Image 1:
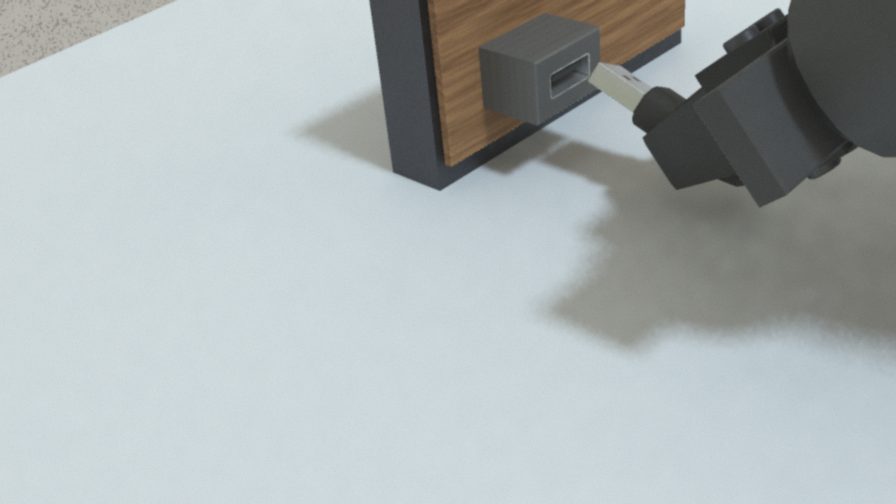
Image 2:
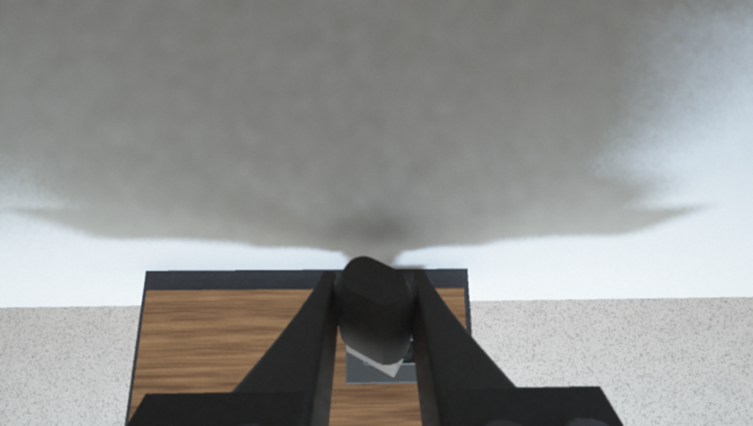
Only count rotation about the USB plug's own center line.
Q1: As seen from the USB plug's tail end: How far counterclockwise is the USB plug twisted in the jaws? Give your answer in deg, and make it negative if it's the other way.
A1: -29
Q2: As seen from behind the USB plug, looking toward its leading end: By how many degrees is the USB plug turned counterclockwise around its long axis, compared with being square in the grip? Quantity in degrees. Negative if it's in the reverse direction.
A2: -29
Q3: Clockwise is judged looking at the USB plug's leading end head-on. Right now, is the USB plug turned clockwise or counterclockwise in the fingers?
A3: Counterclockwise
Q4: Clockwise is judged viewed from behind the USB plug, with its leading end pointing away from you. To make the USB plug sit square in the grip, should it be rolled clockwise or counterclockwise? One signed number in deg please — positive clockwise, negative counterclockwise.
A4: -29
